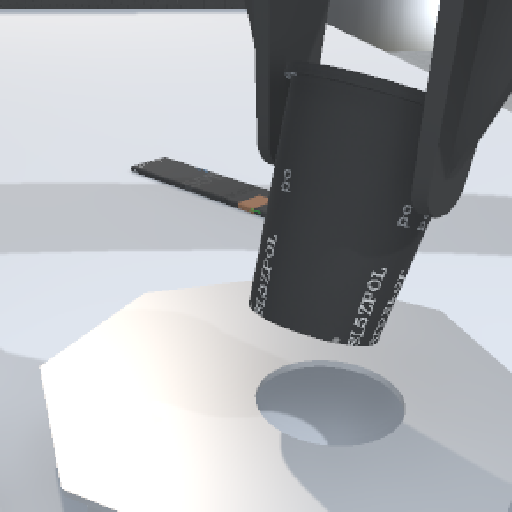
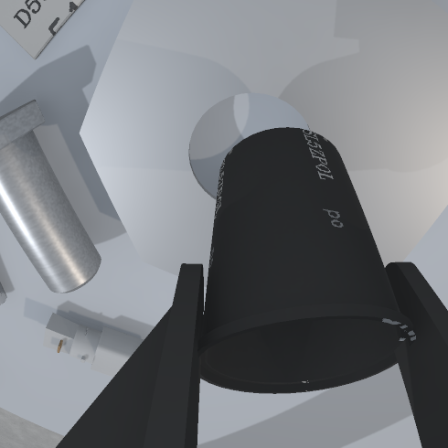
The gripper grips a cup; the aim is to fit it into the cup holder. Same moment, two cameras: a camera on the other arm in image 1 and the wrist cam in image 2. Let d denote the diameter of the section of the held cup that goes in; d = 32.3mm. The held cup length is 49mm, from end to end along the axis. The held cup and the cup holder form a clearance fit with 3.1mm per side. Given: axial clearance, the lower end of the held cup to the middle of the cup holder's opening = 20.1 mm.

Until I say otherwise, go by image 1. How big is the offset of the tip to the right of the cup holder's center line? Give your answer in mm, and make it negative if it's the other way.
-6.4
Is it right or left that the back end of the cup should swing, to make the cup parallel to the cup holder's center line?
Left
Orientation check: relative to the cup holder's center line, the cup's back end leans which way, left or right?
Right
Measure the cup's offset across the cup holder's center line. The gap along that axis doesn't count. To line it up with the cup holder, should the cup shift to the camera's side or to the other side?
the camera's side
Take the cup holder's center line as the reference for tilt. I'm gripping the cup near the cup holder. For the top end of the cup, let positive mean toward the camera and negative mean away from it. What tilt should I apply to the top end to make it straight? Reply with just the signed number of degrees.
16
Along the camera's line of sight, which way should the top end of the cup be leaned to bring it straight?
Toward the camera
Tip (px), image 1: (313, 321)
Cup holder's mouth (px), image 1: (330, 399)
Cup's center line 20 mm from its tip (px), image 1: (339, 236)
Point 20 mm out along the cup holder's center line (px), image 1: (339, 329)
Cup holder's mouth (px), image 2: (251, 154)
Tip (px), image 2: (281, 177)
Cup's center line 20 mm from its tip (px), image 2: (290, 239)
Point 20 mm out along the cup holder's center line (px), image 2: (255, 183)
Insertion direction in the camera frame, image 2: [-0.02, -0.47, 0.88]
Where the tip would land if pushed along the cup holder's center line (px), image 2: (274, 149)
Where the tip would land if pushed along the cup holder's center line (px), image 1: (306, 391)
